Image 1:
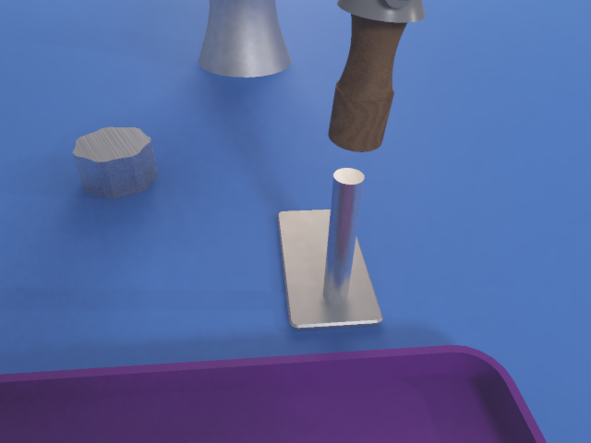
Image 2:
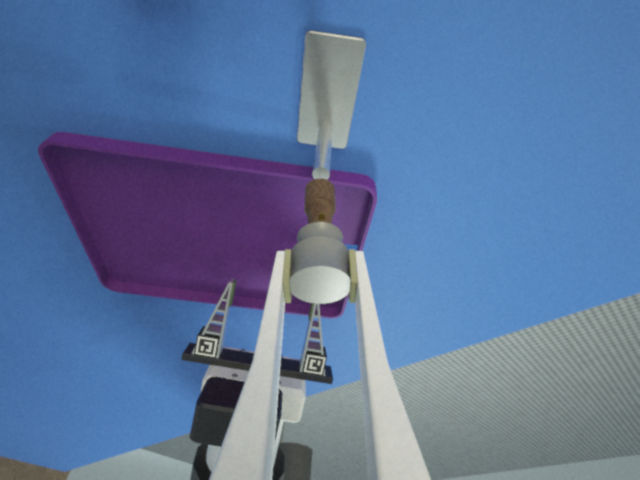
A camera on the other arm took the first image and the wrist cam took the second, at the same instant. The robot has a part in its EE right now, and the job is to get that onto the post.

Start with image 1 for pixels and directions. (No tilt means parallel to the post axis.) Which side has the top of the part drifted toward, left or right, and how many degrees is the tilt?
Right, 4°
